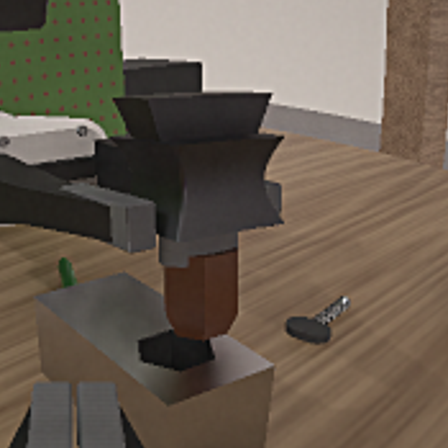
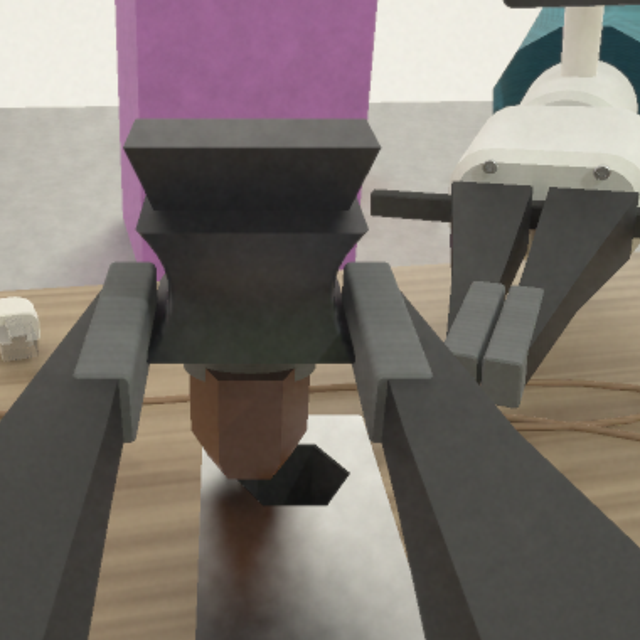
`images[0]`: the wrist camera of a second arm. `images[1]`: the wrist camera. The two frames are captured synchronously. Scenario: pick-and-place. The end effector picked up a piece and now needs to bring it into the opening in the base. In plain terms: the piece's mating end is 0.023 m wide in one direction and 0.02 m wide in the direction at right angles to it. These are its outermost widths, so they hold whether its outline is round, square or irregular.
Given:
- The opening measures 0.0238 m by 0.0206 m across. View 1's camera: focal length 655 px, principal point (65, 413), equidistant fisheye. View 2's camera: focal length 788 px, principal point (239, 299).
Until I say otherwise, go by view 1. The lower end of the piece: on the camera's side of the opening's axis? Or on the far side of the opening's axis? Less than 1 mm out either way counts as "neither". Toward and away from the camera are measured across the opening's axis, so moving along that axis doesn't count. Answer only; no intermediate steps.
far side
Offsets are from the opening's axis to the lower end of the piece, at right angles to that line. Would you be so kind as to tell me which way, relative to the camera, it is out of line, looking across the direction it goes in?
Away from the camera
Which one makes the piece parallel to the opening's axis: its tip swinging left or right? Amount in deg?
2° left
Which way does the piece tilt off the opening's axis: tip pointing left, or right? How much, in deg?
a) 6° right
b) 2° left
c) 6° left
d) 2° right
d
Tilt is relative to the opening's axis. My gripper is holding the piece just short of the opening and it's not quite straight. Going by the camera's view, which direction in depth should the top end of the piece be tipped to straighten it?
Toward the camera
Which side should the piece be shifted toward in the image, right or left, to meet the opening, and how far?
Left, 6.9 mm
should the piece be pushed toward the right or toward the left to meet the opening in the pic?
toward the left
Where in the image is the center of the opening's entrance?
(175, 349)
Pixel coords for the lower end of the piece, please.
(200, 329)
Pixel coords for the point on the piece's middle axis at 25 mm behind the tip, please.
(199, 245)
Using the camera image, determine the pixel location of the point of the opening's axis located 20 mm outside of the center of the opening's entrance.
(176, 284)
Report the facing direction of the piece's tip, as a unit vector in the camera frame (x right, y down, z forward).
[0.09, 0.86, 0.49]
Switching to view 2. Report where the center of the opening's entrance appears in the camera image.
(290, 472)
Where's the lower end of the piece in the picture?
(248, 455)
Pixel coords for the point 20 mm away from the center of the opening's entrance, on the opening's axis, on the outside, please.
(295, 387)
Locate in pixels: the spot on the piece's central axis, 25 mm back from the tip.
(249, 349)
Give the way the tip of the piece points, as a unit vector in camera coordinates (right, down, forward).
[0.00, 0.88, 0.47]
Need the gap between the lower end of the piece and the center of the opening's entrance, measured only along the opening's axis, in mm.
4.1
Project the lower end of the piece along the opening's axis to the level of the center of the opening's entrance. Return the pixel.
(248, 472)
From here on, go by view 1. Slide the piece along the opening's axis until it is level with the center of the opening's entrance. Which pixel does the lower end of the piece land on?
(199, 341)
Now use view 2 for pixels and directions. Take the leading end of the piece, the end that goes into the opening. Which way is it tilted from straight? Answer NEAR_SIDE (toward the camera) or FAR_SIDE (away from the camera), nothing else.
FAR_SIDE
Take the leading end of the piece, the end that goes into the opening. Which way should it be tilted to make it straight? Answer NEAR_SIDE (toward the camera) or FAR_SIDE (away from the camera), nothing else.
NEAR_SIDE
